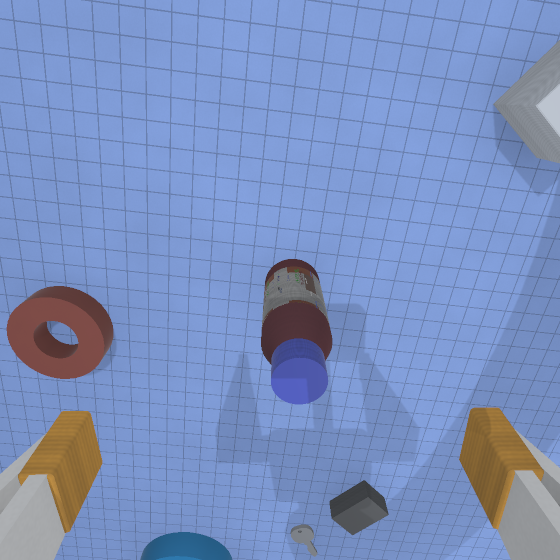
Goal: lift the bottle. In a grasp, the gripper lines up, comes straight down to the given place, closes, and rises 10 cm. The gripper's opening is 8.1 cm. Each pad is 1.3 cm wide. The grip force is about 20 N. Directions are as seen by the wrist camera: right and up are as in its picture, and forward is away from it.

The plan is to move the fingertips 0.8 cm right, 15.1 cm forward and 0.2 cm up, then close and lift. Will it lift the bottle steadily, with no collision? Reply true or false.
true

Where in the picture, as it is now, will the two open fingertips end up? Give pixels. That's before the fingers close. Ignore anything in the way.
(225, 335) and (363, 334)

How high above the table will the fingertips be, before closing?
7.0 cm
